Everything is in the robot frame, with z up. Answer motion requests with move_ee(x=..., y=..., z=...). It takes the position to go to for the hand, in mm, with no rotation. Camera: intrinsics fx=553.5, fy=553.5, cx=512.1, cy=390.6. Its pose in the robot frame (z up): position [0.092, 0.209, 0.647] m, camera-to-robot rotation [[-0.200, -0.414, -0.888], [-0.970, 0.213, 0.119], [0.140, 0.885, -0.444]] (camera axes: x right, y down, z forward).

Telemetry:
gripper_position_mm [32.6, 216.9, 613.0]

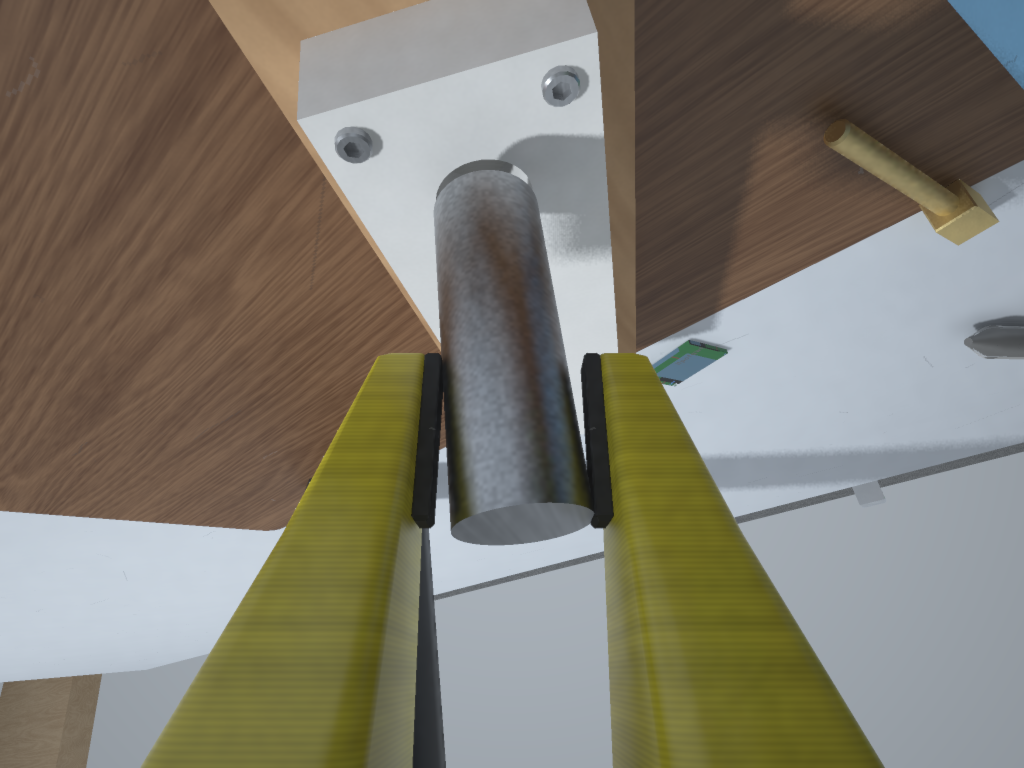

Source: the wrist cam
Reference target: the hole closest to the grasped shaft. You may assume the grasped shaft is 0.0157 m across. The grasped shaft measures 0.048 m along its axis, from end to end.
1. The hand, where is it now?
[32.6, 216.9, 613.0]
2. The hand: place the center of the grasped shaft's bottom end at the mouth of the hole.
move_ee(x=27.2, y=217.5, z=604.6)
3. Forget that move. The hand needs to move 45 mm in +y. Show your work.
Now at [32.6, 216.9, 613.0]
Move by [0.0, 45.0, 0.0]
x: 32.6 + 0.0 = 32.6
y: 216.9 + 45.0 = 261.9
z: 613.0 + 0.0 = 613.0
Answer: move_ee(x=32.6, y=261.9, z=613.0)
